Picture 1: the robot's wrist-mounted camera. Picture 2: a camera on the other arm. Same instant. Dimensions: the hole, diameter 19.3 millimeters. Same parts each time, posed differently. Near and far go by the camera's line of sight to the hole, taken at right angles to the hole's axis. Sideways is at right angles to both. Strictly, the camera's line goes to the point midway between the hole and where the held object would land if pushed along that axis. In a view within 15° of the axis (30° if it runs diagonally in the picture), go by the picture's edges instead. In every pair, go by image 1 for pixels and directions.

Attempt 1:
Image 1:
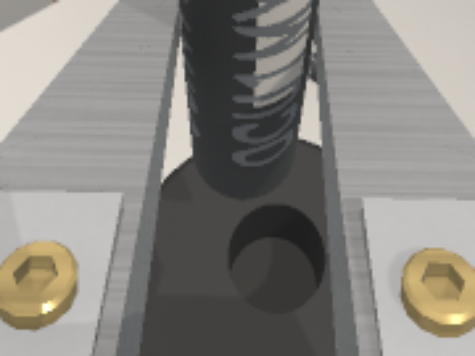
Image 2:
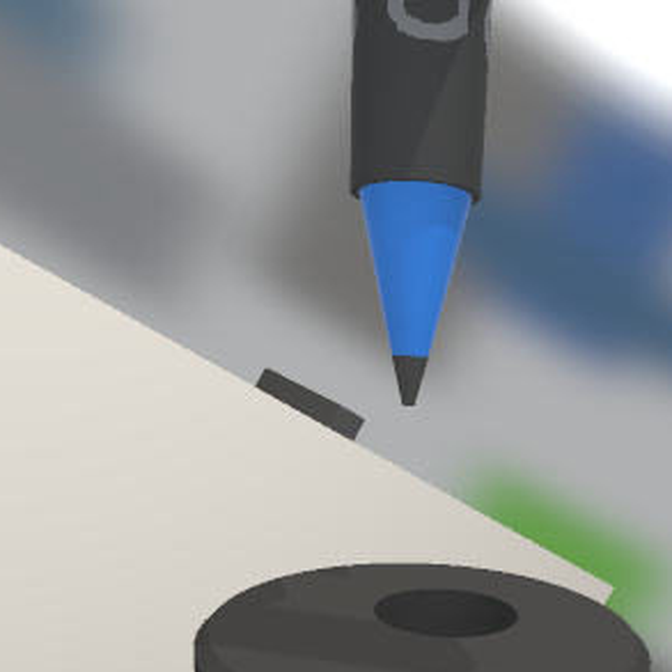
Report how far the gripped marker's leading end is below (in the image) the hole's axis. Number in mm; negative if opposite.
-3.1
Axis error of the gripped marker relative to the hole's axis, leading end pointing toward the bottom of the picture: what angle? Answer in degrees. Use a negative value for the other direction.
0

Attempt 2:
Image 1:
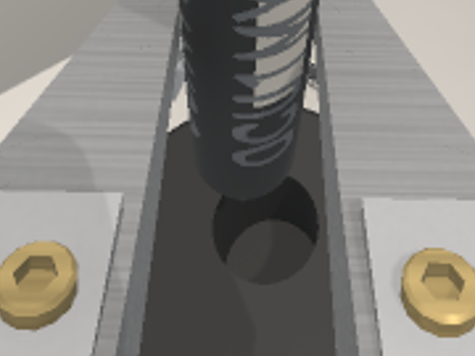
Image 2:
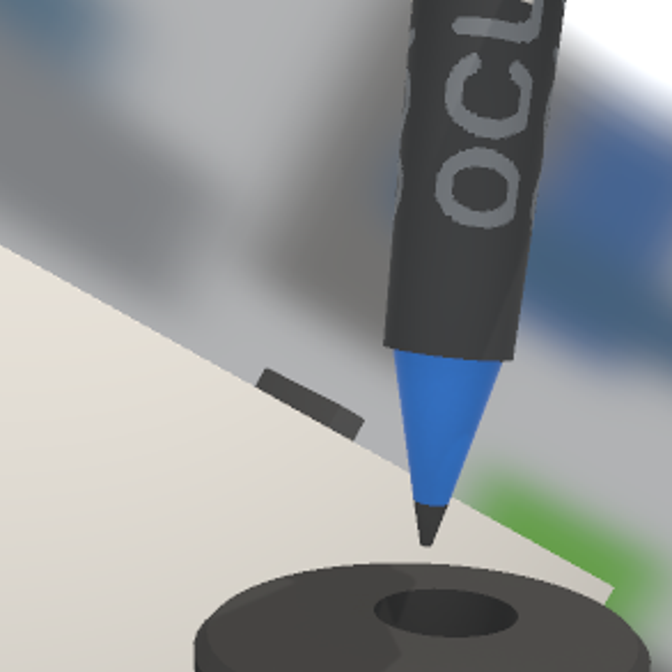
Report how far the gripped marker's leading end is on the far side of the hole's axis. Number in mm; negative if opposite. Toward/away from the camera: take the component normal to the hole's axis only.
2.4
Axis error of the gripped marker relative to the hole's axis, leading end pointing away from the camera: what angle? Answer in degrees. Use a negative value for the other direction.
6

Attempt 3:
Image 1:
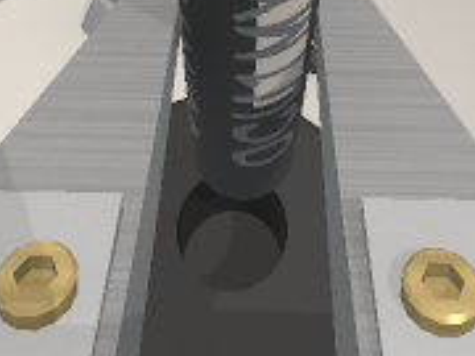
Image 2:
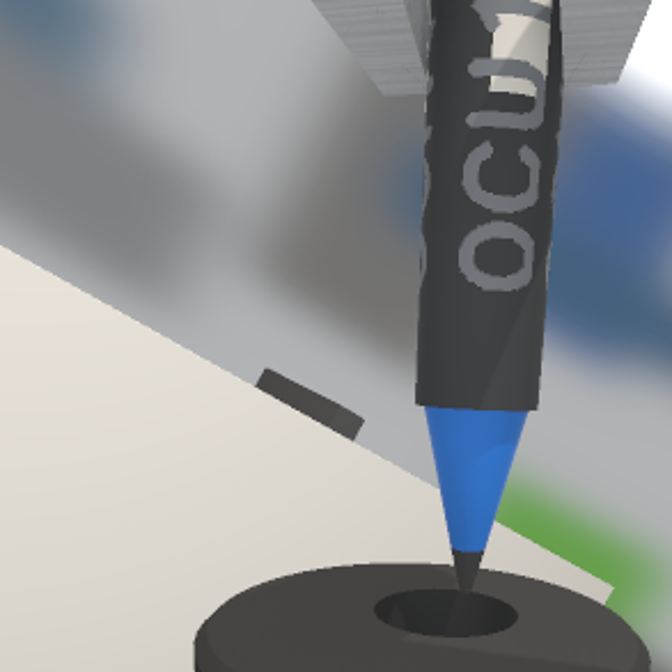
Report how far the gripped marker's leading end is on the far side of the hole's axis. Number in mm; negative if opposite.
4.6
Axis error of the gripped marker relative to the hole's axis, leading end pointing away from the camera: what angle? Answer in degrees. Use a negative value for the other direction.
0

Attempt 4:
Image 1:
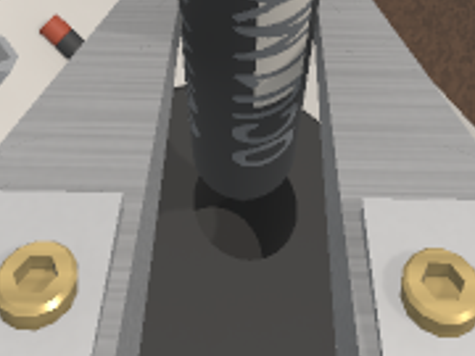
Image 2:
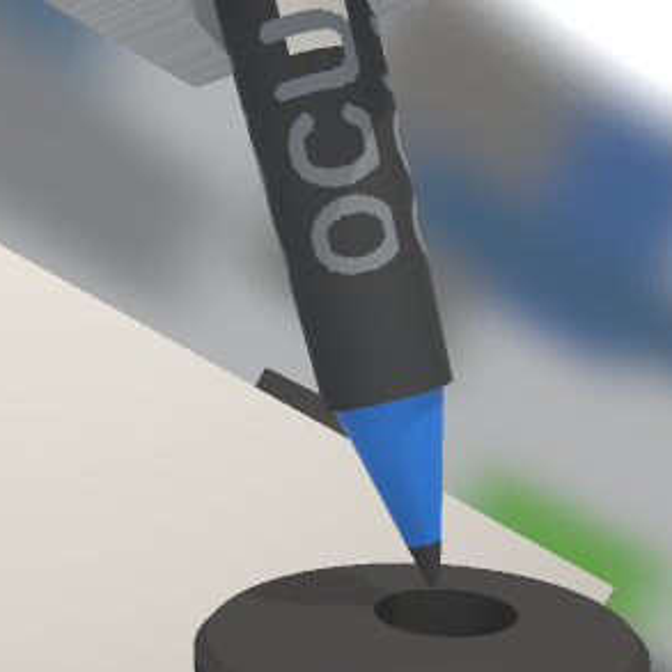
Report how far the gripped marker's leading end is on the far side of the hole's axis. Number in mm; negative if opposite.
-1.4
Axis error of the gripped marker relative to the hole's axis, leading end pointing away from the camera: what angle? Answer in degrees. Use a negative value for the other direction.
14

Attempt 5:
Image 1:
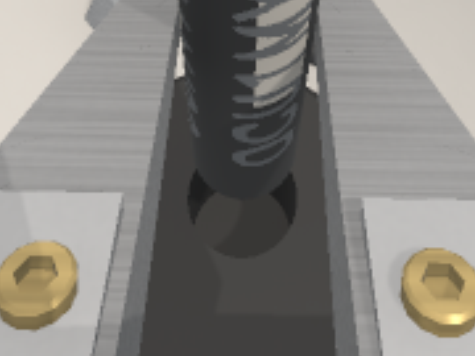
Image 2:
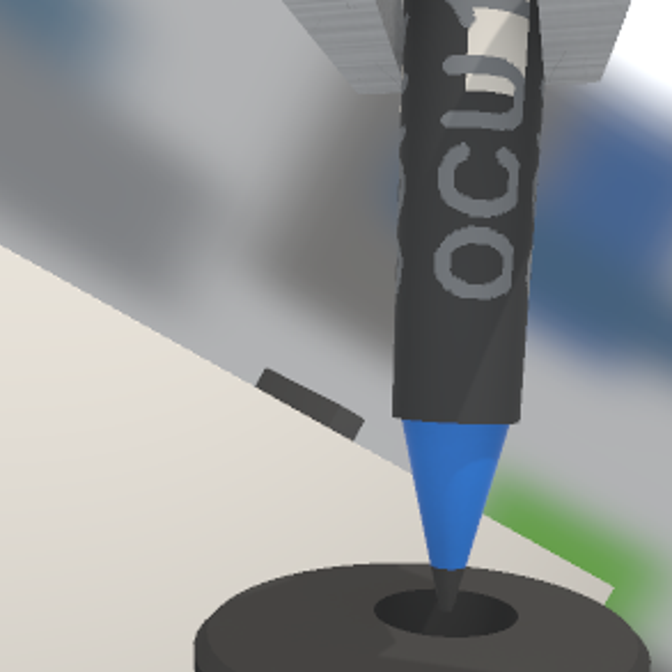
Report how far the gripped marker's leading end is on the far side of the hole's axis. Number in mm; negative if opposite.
0.0
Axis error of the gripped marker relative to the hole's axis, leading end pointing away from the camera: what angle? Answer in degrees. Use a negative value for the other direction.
0

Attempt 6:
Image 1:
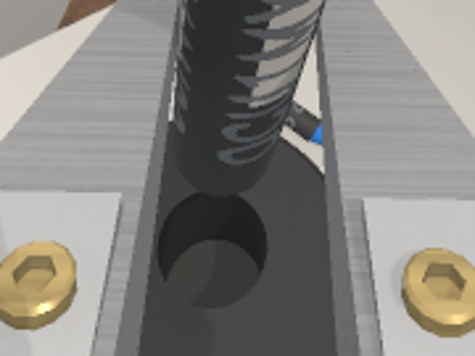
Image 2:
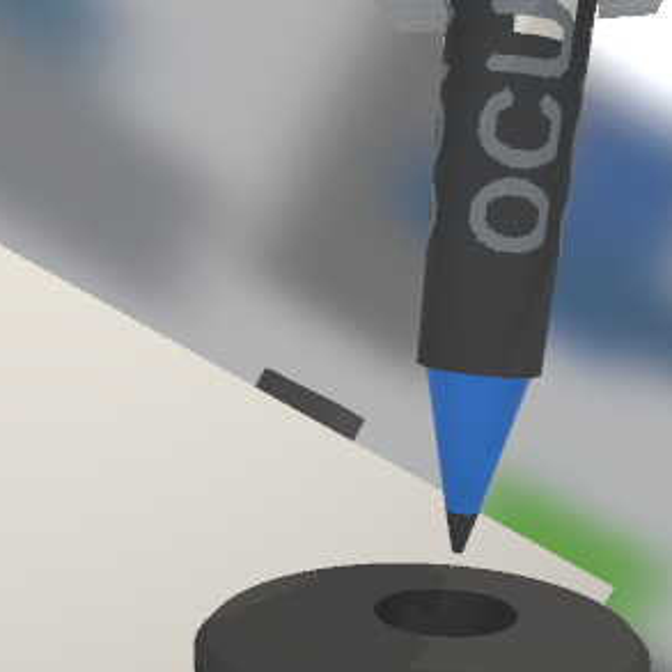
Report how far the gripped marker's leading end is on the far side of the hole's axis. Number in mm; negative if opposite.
6.5
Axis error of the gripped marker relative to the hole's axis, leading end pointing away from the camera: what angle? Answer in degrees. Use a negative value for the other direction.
6
